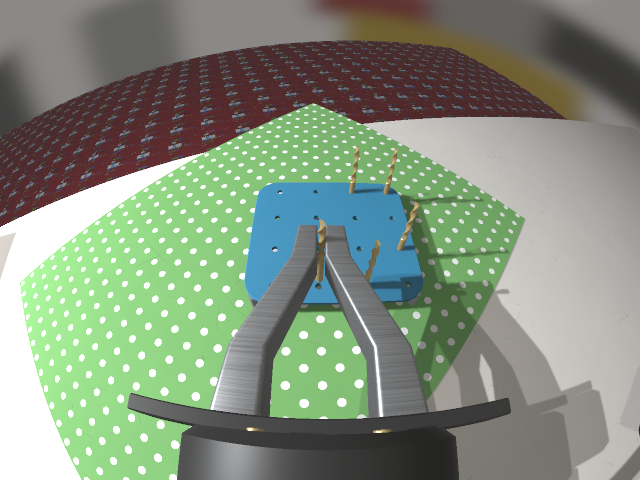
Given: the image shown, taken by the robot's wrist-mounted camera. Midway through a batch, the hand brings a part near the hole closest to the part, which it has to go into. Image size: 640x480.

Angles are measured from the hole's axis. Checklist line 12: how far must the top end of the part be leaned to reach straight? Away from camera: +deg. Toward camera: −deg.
7°
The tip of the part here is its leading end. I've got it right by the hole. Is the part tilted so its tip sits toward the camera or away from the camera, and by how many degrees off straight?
Tip away from the camera, 7°
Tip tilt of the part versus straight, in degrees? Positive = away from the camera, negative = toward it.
+7°
